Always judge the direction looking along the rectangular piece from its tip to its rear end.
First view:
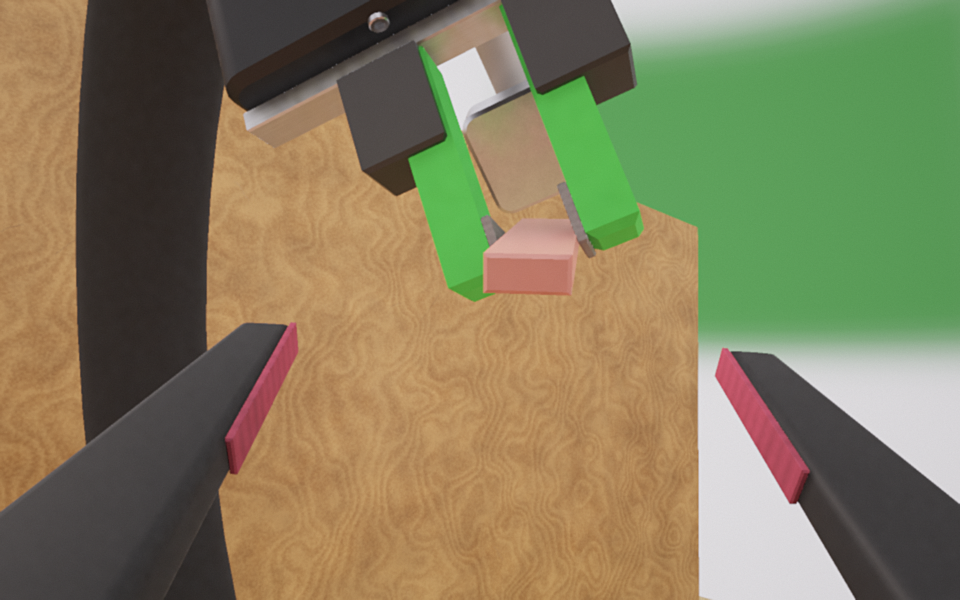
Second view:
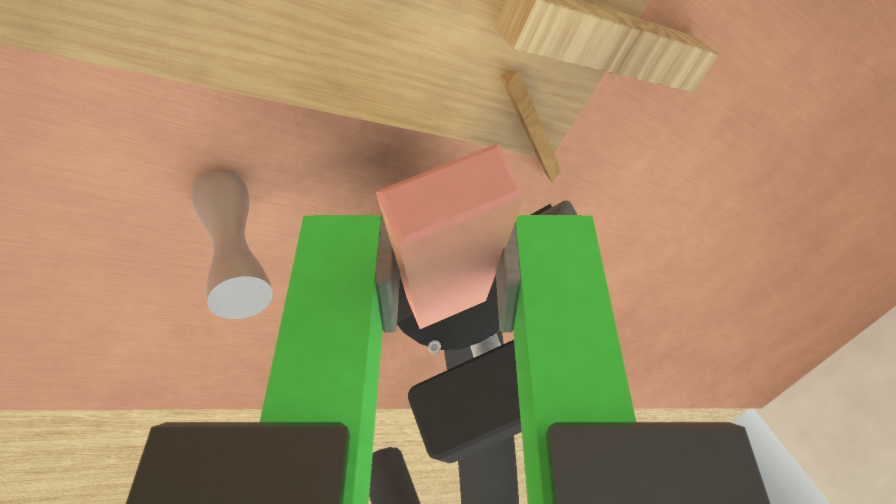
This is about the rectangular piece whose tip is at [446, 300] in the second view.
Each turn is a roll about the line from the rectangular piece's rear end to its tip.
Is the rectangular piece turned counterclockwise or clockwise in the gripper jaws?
clockwise

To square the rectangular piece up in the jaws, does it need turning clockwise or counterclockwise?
counterclockwise
